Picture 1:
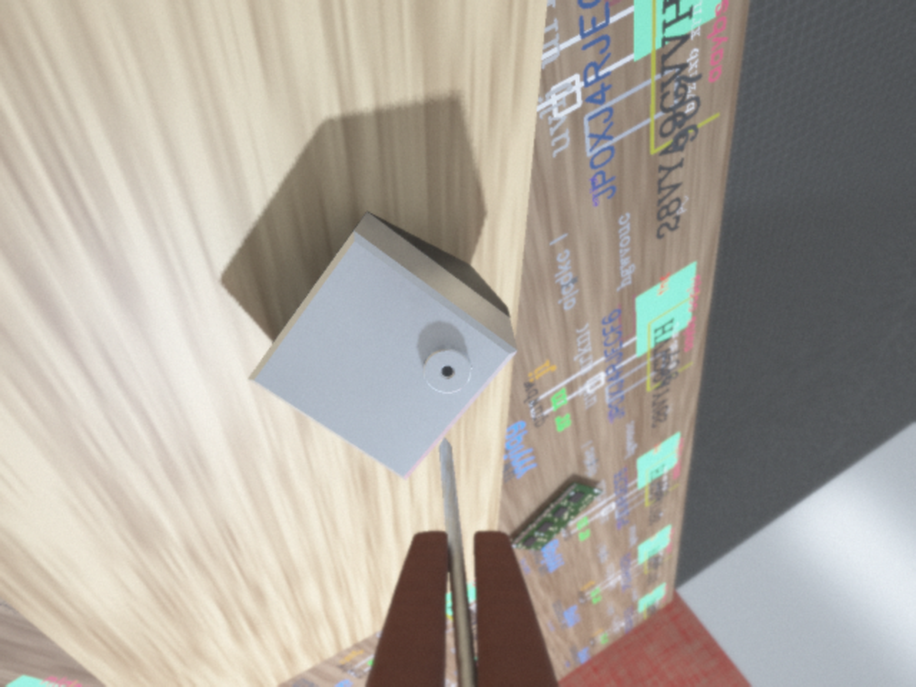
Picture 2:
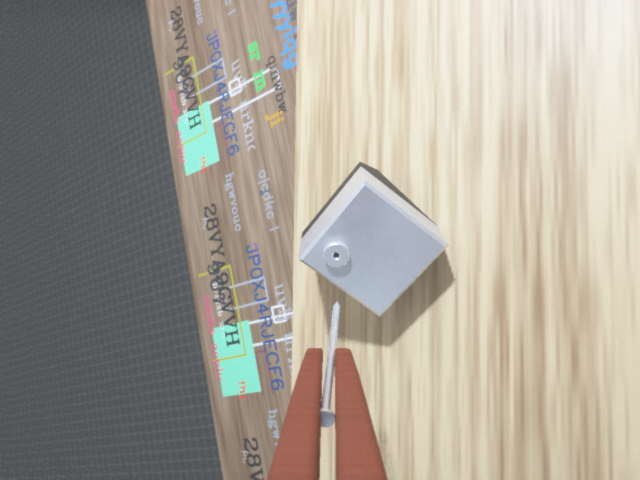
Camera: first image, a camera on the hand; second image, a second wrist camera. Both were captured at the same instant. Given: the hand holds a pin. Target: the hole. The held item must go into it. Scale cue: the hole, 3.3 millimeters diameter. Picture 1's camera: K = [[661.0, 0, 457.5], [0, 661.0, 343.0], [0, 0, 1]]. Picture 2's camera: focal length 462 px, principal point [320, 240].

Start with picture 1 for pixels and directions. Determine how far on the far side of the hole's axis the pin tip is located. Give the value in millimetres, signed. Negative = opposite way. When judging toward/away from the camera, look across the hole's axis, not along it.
-2.7

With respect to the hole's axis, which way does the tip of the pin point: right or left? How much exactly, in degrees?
3.6 deg left

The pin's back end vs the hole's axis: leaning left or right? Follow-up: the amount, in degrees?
3.6 deg right

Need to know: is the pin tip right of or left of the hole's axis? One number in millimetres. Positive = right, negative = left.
-0.2
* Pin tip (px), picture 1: [444, 437]
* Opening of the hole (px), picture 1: [447, 371]
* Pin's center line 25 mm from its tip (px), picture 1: [451, 508]
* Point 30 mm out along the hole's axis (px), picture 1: [445, 425]
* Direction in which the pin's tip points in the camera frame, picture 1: [-0.07, -0.36, 0.93]
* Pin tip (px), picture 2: [337, 301]
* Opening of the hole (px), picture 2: [336, 255]
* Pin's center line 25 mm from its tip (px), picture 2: [333, 336]
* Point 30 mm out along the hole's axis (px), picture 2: [336, 284]
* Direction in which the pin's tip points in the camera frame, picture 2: [0.09, -0.38, 0.92]
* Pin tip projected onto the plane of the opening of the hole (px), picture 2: [336, 260]
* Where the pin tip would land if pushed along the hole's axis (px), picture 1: [446, 362]
